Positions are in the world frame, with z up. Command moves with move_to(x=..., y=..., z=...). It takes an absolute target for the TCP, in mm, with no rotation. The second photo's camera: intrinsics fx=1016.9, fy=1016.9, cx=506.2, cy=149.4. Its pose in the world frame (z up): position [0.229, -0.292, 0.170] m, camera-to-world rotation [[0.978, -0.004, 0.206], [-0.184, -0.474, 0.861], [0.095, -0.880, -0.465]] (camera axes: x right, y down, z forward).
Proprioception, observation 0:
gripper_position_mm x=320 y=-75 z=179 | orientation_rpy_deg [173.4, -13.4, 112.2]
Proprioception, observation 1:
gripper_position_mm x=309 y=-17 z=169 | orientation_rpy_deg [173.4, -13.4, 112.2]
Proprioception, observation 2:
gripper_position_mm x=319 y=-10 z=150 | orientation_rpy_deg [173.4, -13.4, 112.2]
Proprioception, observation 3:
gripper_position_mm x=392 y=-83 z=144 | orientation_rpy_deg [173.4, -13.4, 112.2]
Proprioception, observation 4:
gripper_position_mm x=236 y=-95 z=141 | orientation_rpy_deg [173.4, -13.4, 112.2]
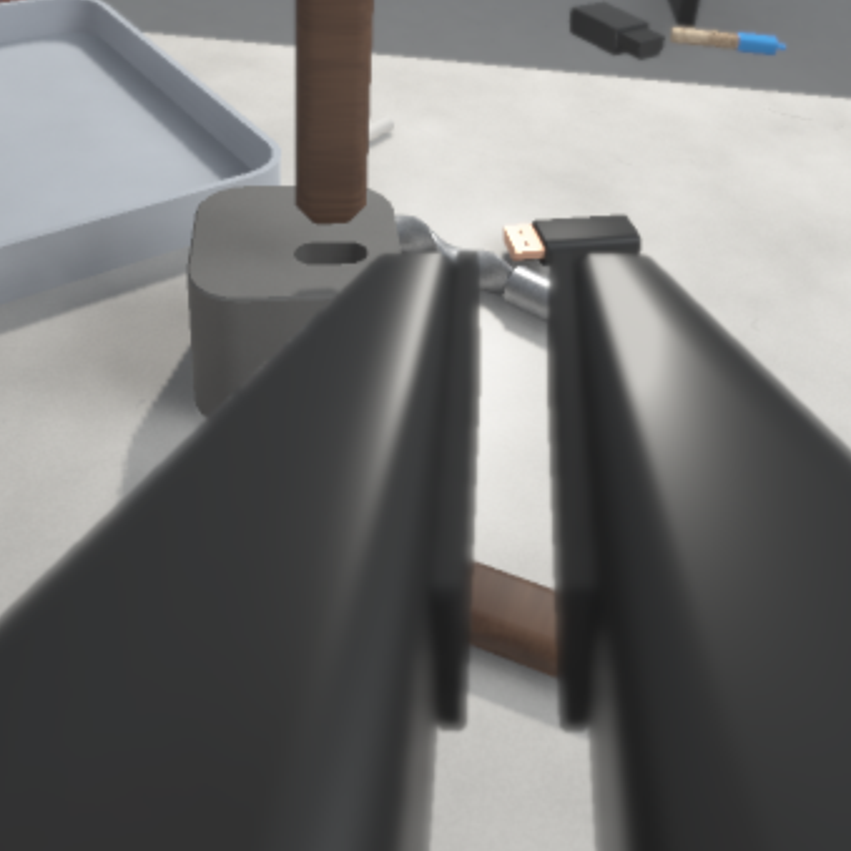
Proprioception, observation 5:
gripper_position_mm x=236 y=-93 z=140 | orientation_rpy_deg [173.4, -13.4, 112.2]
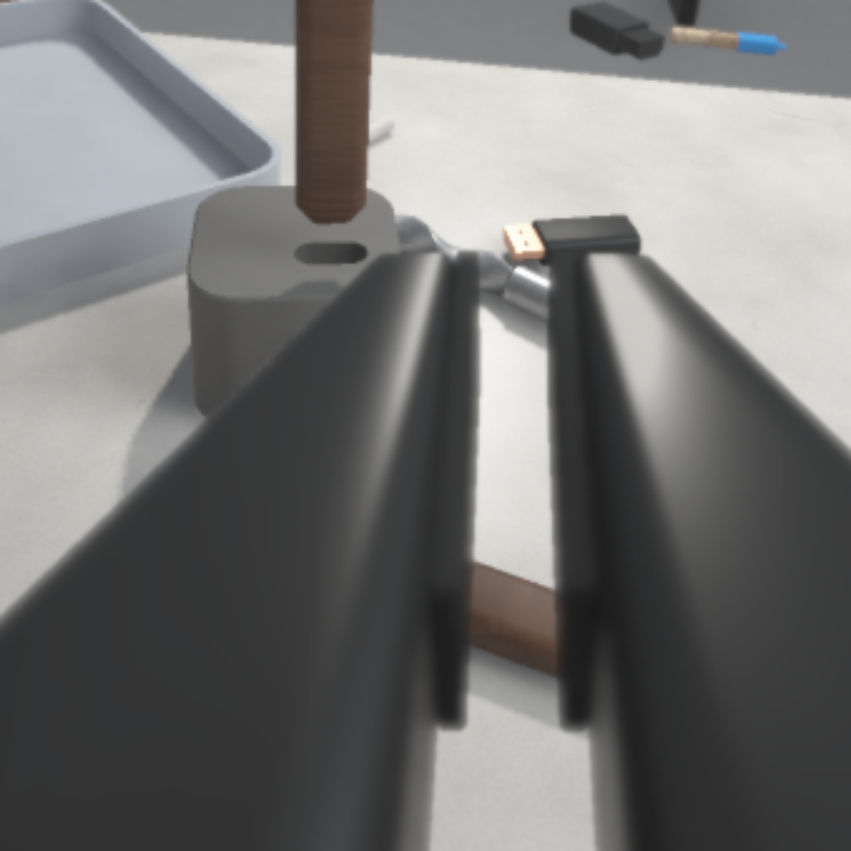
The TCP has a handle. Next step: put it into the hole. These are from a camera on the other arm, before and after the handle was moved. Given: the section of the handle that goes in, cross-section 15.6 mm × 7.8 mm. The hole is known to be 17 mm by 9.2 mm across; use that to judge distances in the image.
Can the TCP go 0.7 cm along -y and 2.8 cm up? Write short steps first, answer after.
Now at x=236 y=-93 z=140
Move by x=0 y=-7 z=28
x: 236 + 0 = 236
y: -93 - 7 = -100
z: 140 + 28 = 168
Answer: move_to(x=236, y=-100, z=168)
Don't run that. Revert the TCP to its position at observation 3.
move_to(x=392, y=-83, z=144)
